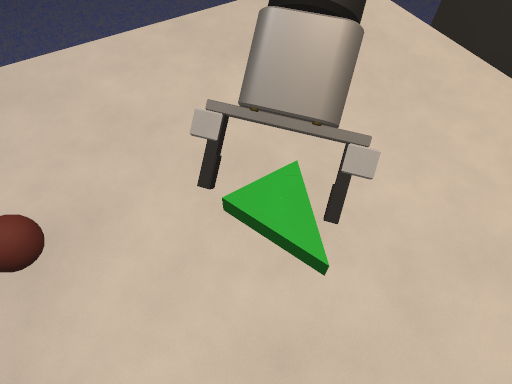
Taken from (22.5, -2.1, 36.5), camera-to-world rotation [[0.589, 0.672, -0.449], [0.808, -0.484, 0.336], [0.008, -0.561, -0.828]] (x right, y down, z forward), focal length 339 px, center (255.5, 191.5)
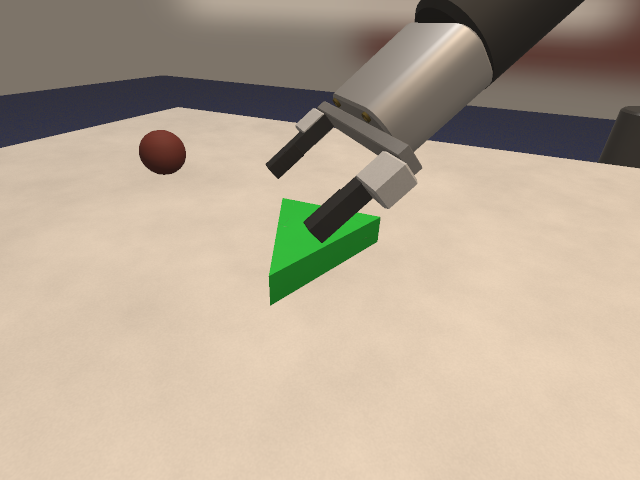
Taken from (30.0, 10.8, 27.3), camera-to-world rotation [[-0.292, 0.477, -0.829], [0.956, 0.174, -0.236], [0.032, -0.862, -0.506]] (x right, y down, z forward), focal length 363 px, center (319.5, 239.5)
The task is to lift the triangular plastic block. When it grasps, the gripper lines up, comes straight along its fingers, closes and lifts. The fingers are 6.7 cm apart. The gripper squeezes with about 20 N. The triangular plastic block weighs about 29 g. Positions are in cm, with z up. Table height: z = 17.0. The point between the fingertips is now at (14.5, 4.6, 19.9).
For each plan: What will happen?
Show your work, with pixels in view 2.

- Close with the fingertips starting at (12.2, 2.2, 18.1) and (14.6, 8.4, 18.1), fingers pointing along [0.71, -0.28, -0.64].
Open fingertips: (264, 205) and (360, 244)
Their height above the table: 1.1 cm
Way in: clear.
The fingers overlap it by 1.3 cm from their tips.
Width at the pads: 5.4 cm
Once gripped, the pads press on it head-on.
Weight: about 29 g
Center of mass: (313, 238)
The pads can hold that.
Answer: It's held firmly, and lifts cleanly.
